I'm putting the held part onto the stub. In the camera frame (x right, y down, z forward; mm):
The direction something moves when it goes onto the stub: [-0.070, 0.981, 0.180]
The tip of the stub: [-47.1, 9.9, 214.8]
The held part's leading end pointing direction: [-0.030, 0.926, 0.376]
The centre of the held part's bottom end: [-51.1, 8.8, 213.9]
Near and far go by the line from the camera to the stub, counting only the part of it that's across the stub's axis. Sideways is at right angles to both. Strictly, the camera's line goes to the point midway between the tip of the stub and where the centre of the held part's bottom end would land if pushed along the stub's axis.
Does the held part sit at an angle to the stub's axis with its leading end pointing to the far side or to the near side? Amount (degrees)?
Far side, 11°
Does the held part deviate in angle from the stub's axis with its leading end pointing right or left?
Right
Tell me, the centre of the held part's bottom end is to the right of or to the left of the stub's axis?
Left
